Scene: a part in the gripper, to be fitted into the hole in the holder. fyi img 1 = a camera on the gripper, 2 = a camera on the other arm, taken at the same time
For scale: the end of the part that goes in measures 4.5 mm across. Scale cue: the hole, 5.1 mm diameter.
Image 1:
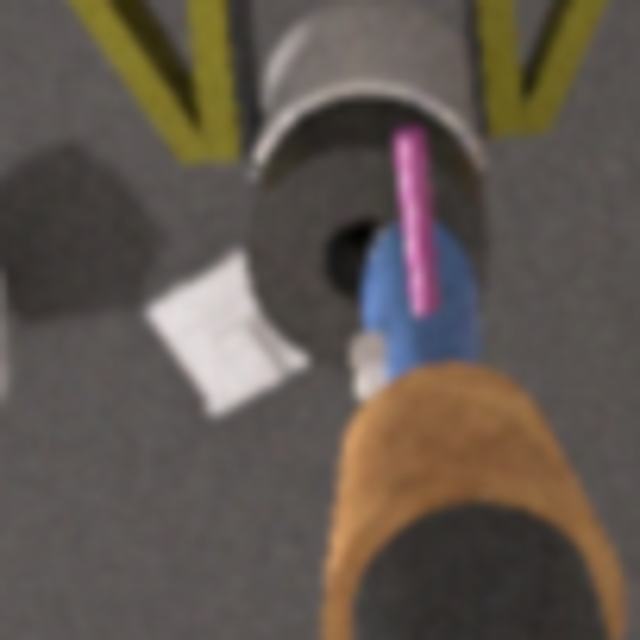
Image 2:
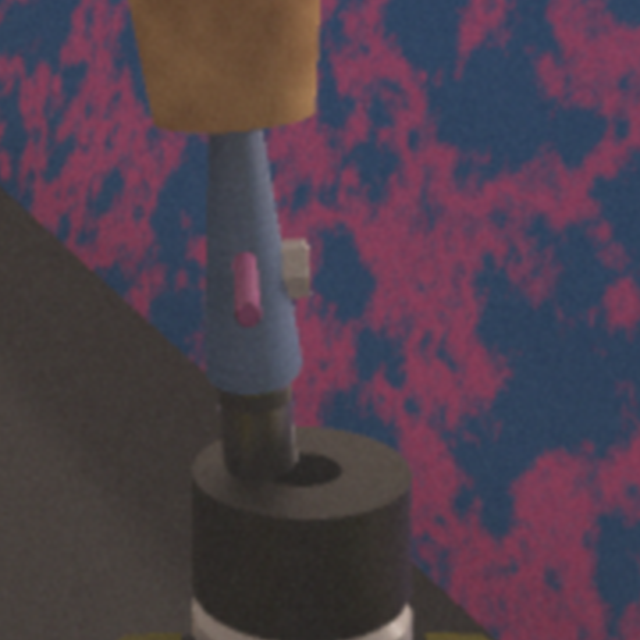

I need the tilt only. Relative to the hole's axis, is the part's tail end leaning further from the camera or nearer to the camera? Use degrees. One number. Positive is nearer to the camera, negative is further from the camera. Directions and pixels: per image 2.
+1
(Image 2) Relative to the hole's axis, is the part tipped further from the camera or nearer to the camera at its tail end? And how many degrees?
Nearer, 1 degree
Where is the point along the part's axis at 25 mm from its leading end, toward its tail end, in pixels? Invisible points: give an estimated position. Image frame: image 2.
(230,67)
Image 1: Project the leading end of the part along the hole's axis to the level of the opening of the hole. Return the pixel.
(411,248)
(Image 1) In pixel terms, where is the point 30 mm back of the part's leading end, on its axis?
(464,553)
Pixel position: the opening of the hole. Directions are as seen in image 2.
(301,469)
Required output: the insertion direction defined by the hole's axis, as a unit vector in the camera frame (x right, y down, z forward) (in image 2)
[0.00, 1.00, 0.08]
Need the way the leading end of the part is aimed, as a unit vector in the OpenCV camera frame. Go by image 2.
[0.08, 0.99, 0.10]
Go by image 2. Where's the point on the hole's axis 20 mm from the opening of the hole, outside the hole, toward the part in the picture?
(303,152)
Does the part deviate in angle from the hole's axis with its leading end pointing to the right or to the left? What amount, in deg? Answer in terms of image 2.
Right, 4 degrees
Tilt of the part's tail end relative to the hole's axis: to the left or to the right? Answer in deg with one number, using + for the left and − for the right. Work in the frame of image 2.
+4
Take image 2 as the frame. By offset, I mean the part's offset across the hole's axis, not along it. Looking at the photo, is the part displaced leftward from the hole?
Yes
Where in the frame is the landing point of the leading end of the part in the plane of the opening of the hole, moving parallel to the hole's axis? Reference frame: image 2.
(260,472)
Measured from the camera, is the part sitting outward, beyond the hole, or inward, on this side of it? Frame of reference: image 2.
Inward
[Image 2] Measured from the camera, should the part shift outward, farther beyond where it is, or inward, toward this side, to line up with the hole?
Outward
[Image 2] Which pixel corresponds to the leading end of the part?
(260,465)
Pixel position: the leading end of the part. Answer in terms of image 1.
(411,252)
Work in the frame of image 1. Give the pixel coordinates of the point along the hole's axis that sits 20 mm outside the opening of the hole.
(360,455)
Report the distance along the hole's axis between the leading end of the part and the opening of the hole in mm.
0.5 mm
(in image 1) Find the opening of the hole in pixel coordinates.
(366,261)
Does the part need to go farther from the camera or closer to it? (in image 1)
Farther from the camera, by 0.8 mm.
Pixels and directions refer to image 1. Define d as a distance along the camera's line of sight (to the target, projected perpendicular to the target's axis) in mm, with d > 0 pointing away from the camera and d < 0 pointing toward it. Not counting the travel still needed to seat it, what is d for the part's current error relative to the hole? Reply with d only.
-0.8
